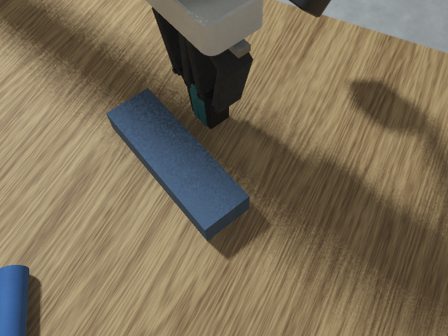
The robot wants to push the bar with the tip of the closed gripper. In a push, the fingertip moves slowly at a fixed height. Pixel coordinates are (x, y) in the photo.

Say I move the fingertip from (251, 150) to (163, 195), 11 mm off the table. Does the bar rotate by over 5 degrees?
Yes
